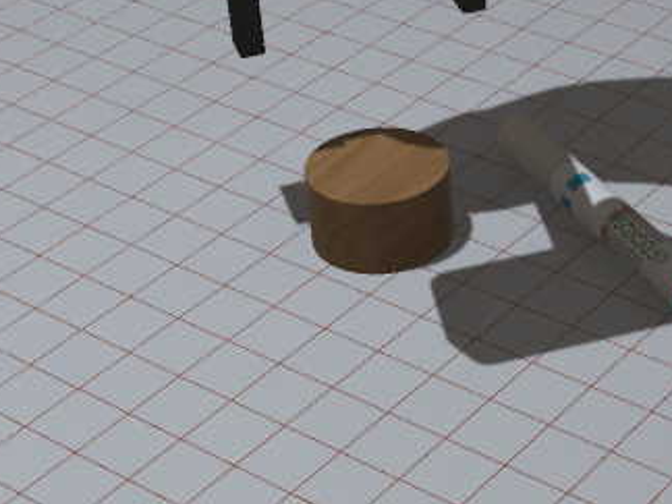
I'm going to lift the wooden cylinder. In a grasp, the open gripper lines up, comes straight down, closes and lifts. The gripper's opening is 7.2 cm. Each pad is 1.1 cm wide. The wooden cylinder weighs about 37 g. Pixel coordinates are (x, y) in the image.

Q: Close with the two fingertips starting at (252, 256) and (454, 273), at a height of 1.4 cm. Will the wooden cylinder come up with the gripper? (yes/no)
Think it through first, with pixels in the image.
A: Way in: clear.
Between the pads: nothing. They close 0.9 cm to the side of it.
Answer: no
